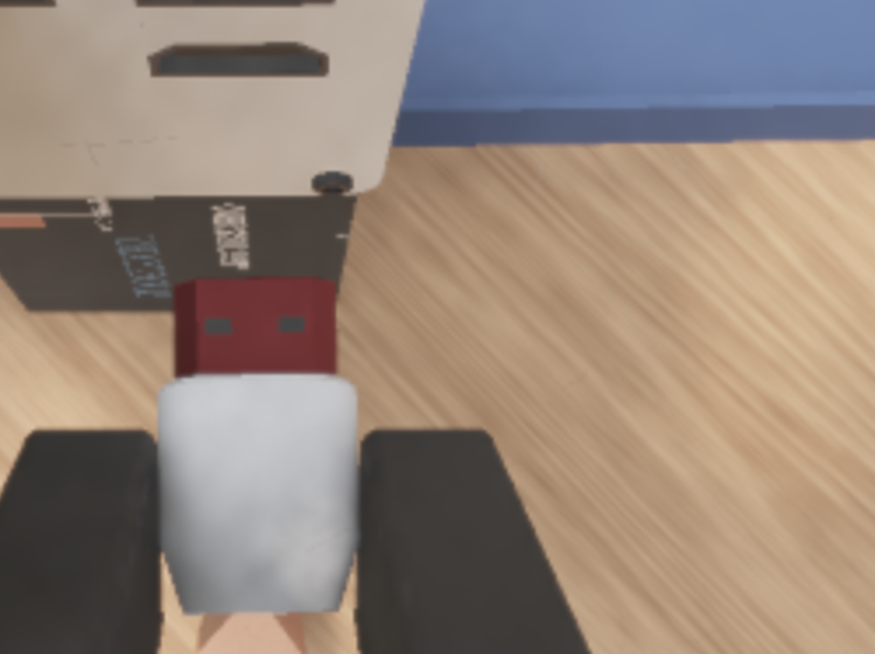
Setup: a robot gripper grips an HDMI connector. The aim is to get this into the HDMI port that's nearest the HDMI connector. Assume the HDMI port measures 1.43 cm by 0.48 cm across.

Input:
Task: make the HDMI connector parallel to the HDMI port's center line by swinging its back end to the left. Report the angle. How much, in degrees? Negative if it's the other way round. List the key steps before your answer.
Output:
Tip at (254, 283)
20 mm back along its center line: (259, 513)
If it were straight, that would be at (253, 513)
The difference has a component of 5.3 px to the right
At about 11.83 px/mm, that's 5.3 / 11.83 = 0.4 mm
Its back end leans asin(0.4 / 20) = 1° that way, so its tip points to the left
Answer: 1
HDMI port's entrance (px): (238, 60)
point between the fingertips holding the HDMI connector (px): (258, 532)
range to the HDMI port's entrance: 11.5 cm
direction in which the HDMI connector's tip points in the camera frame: [-0.02, -0.99, 0.12]
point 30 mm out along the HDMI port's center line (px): (237, 394)
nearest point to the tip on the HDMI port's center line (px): (238, 283)
